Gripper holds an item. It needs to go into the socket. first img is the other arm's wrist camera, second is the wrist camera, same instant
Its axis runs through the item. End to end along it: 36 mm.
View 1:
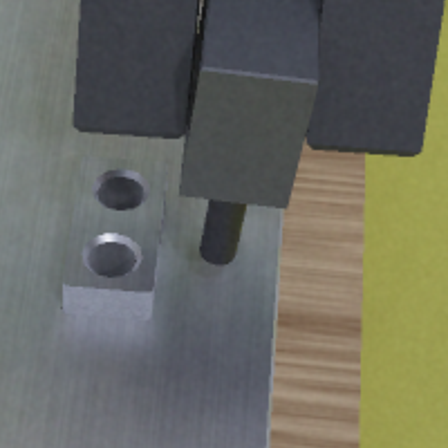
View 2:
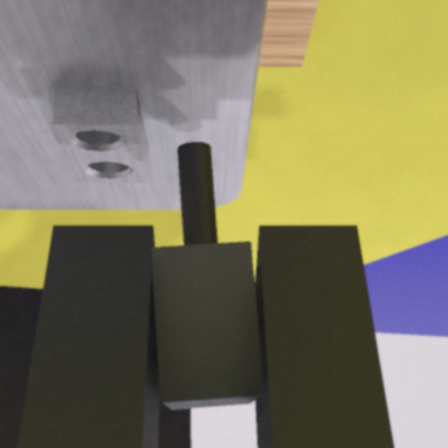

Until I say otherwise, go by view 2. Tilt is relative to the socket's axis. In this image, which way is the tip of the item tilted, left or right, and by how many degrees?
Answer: Left, 4 degrees
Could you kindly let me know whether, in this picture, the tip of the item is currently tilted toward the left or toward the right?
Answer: The tip is tilted toward the left.
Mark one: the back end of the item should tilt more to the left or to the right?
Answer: left
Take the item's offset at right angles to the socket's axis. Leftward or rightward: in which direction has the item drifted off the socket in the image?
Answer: Rightward
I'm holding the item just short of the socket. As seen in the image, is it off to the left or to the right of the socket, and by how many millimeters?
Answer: To the right, 13 mm
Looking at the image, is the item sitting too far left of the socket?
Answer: No
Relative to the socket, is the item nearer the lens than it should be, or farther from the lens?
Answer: Nearer
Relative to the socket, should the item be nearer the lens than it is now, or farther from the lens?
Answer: Farther
